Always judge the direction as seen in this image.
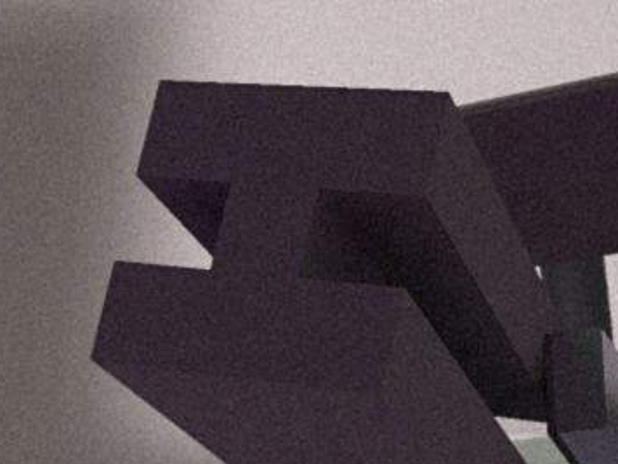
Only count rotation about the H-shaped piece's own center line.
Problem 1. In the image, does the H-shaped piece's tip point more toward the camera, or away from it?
toward
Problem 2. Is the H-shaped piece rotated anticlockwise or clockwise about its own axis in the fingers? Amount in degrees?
14° clockwise
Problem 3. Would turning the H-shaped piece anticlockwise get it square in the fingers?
yes
